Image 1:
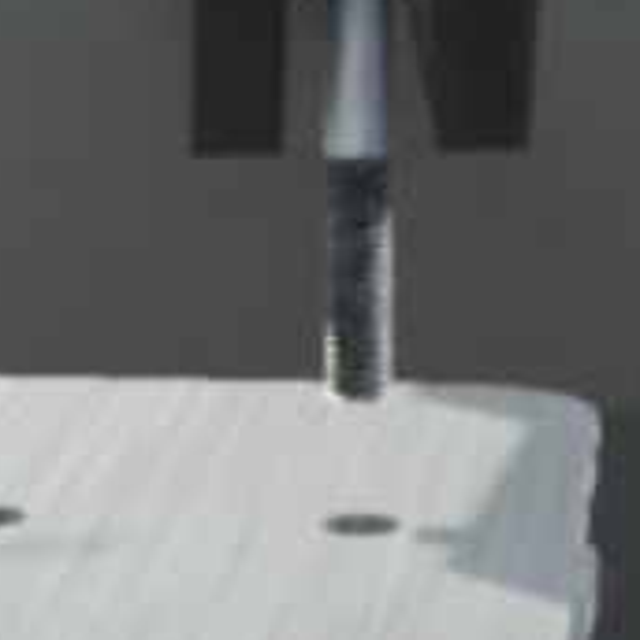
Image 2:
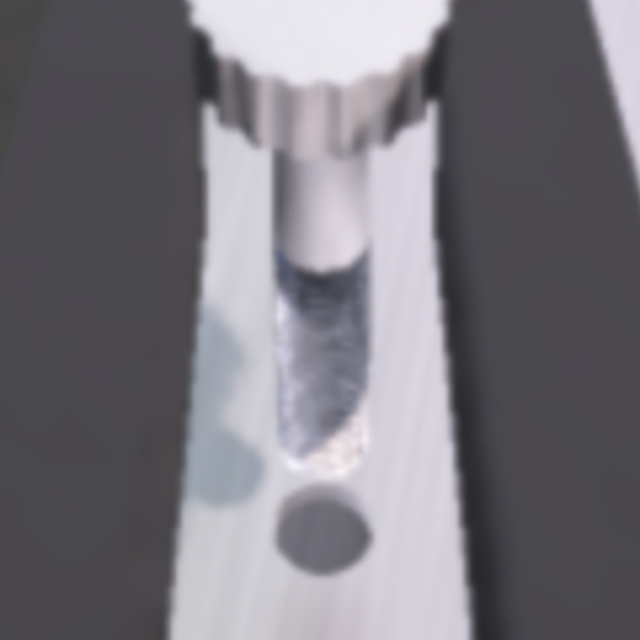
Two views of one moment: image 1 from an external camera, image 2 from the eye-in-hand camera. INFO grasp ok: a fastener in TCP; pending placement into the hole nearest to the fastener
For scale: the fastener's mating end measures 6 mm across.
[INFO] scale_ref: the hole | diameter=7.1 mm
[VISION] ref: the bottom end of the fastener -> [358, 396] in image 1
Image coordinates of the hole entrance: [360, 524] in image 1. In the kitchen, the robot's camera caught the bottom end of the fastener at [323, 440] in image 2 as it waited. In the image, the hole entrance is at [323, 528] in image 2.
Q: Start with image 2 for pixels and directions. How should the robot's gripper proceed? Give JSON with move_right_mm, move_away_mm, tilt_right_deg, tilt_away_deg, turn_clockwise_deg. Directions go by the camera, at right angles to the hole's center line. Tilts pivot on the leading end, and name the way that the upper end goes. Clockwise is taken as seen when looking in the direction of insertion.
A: {"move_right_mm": 0.0, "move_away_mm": 0.5, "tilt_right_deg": 0, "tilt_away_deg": 0, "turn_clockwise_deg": 0}
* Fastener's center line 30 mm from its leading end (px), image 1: [359, 59]
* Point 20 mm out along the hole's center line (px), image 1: [359, 303]
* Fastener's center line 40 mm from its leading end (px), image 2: [319, 21]
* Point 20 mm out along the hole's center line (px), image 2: [323, 358]
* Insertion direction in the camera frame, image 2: [0.00, 0.77, 0.64]
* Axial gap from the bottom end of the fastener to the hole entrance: 12 mm
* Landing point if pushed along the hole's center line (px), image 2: [323, 534]
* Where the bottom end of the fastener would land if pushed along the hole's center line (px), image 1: [359, 523]
